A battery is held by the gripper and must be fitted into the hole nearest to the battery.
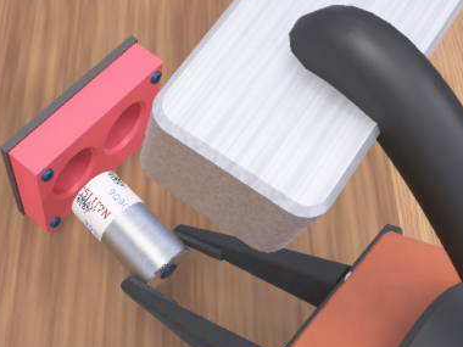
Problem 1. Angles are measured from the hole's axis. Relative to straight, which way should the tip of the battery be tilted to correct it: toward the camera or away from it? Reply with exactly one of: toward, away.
toward

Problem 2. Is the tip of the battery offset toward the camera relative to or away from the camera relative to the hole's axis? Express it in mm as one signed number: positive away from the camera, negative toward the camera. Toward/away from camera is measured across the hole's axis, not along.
-9.7

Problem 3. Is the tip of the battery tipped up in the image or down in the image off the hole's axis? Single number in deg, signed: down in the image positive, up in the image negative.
-6.8

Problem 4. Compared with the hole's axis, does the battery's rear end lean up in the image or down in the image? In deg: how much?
6.8° down
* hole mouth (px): (75, 174)
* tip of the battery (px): (93, 192)
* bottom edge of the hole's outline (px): (57, 196)
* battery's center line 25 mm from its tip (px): (129, 230)
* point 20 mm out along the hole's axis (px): (105, 198)
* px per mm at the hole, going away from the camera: 0.8
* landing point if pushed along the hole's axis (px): (67, 171)
